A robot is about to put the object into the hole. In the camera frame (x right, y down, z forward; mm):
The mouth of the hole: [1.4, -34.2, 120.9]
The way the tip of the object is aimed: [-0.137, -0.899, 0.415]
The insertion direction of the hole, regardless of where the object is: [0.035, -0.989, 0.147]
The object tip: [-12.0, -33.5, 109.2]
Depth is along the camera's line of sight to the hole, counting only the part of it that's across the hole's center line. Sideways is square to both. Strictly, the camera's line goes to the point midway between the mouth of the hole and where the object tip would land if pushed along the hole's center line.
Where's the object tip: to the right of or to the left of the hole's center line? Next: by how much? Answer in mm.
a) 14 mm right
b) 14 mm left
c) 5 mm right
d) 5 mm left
b
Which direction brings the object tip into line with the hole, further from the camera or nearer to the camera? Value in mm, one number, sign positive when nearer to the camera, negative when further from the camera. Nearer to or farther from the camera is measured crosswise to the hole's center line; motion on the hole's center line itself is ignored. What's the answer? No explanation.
-11
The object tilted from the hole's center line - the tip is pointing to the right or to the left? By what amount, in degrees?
9° left
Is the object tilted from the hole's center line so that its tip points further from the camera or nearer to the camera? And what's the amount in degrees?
17° further
